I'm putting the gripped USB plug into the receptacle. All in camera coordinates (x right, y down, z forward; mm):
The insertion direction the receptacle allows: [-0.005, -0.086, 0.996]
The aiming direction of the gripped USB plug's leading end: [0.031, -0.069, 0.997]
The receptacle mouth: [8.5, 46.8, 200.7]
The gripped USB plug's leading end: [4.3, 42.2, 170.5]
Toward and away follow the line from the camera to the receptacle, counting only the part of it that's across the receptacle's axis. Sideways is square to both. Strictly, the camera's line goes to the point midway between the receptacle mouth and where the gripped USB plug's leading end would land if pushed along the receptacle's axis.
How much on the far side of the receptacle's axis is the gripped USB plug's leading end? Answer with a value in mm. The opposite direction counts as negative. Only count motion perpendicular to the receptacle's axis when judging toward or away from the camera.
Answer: -7.7
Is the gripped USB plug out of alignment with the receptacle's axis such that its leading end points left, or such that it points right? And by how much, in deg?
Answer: Right, 1.9 degrees
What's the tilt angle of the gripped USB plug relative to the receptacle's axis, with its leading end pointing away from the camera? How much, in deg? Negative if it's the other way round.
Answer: 1.2
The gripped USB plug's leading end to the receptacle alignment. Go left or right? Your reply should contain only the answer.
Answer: Right
